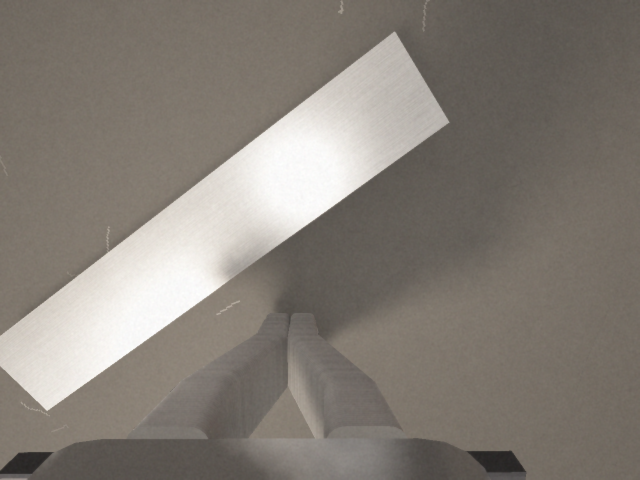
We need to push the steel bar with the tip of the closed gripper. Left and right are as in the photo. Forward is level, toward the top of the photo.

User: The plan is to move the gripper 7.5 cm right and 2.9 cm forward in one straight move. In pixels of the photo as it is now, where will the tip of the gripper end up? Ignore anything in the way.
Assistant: (485, 270)

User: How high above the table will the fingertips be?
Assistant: 0.6 cm

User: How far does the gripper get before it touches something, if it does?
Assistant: All the way

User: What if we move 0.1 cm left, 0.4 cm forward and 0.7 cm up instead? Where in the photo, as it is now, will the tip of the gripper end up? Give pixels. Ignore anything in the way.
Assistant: (286, 339)

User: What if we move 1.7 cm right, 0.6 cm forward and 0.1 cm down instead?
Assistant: (332, 325)
